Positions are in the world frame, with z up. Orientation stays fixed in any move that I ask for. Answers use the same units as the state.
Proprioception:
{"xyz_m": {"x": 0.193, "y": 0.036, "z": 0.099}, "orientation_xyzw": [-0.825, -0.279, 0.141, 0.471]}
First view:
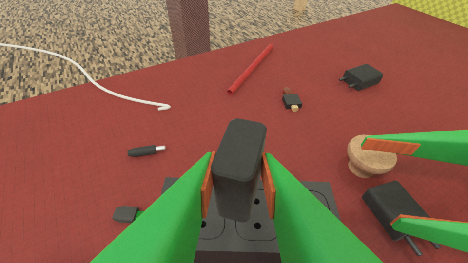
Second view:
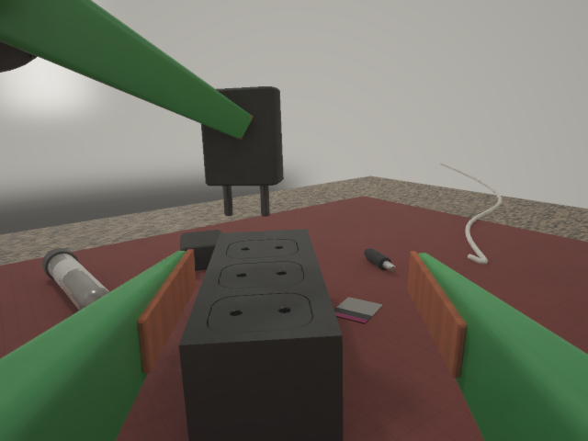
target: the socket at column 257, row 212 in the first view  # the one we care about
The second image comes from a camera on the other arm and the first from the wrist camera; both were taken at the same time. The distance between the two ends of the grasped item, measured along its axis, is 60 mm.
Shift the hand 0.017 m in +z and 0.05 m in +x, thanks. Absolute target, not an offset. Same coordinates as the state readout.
{"x": 0.243, "y": 0.036, "z": 0.116}
